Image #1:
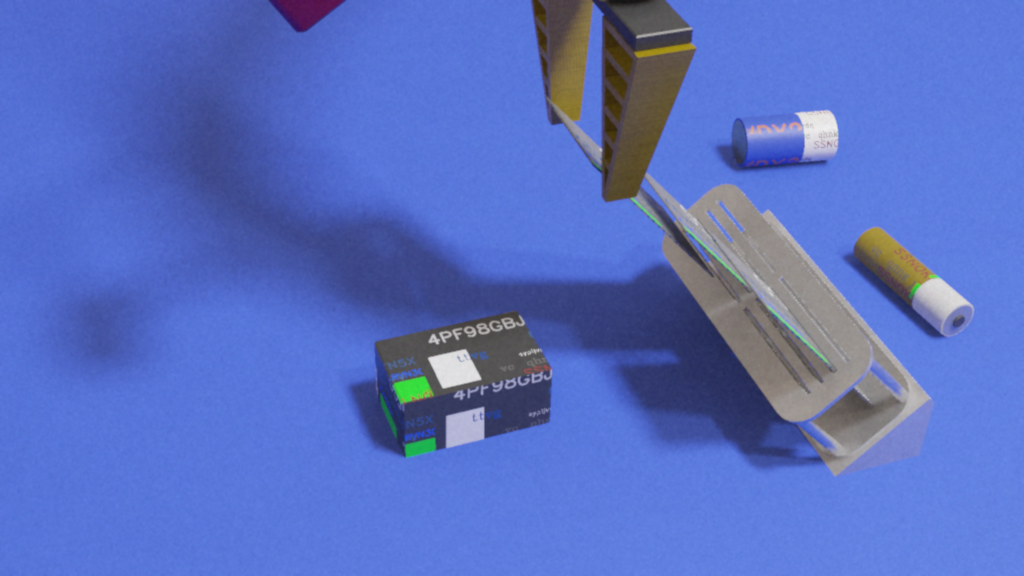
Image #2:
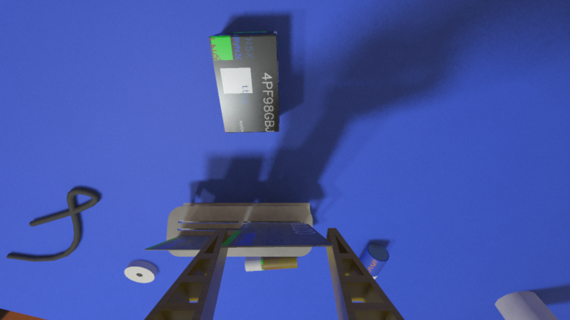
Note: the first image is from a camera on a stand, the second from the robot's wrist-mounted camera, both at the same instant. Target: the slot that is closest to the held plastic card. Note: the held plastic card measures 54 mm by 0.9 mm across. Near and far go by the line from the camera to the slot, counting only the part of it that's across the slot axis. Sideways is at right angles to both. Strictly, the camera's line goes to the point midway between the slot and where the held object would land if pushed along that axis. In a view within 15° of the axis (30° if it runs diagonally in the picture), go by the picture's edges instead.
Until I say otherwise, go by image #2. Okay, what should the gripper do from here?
Swing the held plastic card's back end 2.0° to the left, pivoting on its tip. Move the held plastic card 2.8 mm to the left. Then push it straight in.
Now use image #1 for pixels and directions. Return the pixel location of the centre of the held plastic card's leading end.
[687, 241]
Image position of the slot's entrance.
[711, 264]
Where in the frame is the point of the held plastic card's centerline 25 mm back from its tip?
[655, 211]
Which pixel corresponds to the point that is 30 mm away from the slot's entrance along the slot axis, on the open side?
[674, 230]
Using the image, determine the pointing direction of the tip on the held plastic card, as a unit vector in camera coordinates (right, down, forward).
[0.62, 0.49, 0.61]
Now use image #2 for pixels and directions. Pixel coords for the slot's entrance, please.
[273, 221]
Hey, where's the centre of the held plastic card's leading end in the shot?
[276, 224]
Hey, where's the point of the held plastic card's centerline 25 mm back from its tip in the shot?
[276, 228]
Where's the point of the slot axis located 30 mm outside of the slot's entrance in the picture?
[272, 226]
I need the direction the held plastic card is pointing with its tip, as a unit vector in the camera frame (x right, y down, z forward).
[-0.04, 0.14, 0.99]
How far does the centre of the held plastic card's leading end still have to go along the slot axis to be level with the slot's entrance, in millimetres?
17.1 mm
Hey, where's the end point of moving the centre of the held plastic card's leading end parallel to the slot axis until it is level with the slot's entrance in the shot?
[276, 221]
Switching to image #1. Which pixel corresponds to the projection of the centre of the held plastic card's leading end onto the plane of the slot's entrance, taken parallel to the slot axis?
[708, 261]
